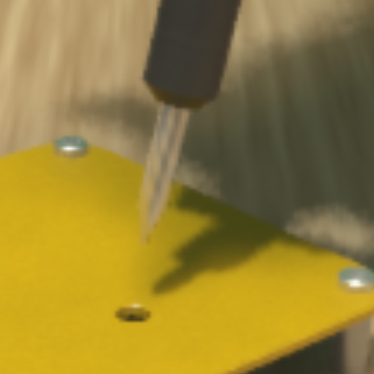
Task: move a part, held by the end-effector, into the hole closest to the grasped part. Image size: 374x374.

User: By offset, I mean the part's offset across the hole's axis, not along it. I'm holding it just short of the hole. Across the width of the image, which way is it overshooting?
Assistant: To the right.
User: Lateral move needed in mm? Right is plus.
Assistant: -1 mm
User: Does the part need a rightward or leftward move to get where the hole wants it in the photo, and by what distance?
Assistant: Leftward, 1 mm
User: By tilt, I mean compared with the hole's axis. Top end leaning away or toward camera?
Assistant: away
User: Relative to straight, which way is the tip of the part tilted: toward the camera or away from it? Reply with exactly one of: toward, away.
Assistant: toward
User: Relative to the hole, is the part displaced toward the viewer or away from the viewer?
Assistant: Away from the viewer
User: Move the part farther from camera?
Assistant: No
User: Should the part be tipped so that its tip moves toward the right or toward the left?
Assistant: Its tip should move toward the right.
